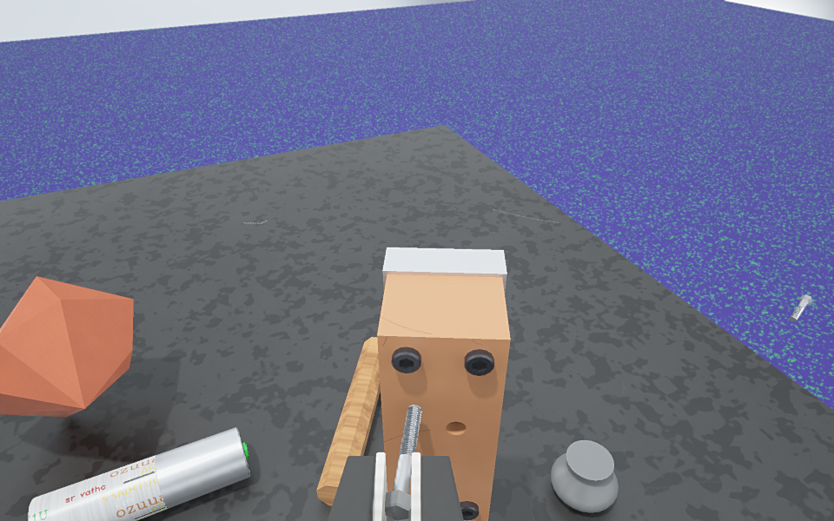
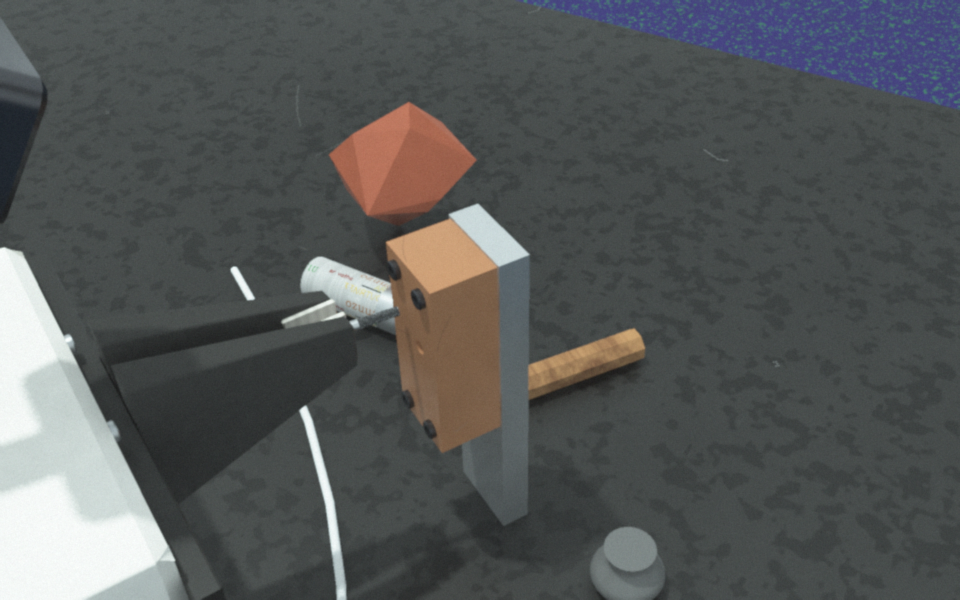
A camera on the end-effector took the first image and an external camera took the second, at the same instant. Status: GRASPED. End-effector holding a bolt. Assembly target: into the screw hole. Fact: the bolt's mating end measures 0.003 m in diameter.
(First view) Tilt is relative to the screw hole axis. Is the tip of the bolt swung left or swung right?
It's swung right.
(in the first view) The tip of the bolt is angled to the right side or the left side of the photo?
It is angled to the right side.
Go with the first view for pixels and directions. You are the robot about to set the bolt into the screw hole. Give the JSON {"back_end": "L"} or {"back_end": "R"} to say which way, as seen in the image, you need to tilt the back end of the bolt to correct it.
{"back_end": "R"}
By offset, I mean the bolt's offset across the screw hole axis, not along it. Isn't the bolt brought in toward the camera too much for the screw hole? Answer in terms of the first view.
Yes
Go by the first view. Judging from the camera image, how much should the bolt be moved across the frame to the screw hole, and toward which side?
9 mm toward the right
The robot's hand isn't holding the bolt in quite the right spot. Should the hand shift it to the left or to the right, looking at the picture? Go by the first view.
It should shift it to the right.
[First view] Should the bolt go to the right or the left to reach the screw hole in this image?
The right
